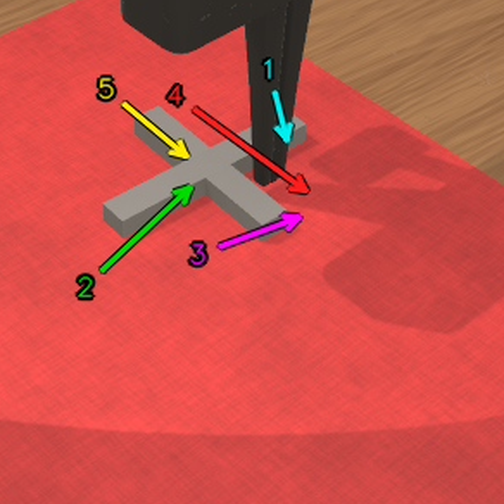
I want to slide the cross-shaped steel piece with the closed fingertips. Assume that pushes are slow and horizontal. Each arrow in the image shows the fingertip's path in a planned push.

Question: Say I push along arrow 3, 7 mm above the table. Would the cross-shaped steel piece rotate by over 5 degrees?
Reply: Yes
